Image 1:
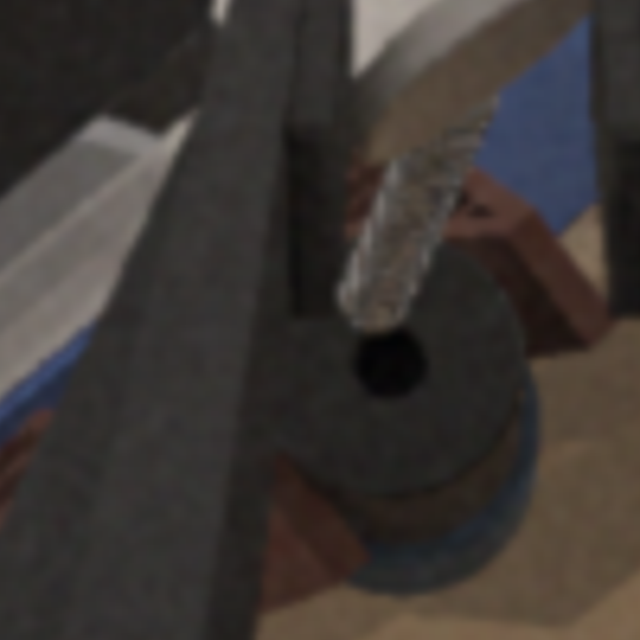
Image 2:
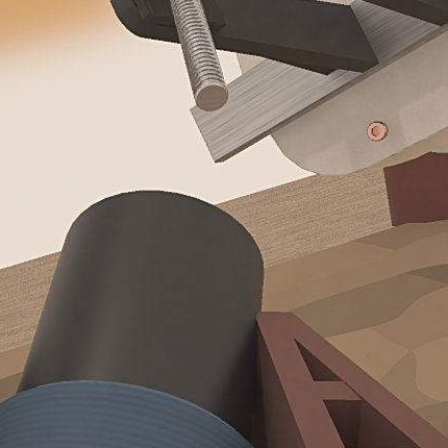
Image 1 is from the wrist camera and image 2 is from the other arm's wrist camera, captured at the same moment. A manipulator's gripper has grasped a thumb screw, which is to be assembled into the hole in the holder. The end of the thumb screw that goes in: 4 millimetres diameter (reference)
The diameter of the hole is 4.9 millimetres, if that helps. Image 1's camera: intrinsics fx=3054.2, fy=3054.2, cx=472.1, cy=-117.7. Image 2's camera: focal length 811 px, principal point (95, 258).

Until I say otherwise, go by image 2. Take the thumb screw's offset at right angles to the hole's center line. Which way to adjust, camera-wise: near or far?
Near.
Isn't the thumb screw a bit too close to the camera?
No
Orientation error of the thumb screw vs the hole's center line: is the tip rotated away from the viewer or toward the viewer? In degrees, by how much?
2° toward
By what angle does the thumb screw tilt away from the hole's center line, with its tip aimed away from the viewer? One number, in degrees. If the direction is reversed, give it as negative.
-2
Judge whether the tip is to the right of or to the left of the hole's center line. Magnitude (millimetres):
1.8 mm right
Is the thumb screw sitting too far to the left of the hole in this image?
No
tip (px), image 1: (373, 299)
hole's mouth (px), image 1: (390, 362)
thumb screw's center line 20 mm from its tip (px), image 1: (436, 150)
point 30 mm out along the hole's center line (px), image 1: (377, 251)
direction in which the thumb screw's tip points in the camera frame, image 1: [-0.19, 0.50, 0.85]
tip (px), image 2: (211, 98)
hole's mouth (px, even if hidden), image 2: (162, 263)
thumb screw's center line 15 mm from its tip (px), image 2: (193, 30)
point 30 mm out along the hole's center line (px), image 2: (199, 75)
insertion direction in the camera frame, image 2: [-0.20, 0.71, -0.67]
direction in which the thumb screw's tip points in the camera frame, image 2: [0.06, 0.71, -0.70]
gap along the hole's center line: 27.8 mm
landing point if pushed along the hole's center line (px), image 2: (181, 276)
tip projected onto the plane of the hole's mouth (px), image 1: (386, 396)
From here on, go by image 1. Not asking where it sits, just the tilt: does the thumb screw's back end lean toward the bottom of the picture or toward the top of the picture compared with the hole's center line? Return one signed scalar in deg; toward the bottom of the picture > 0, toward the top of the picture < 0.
-9
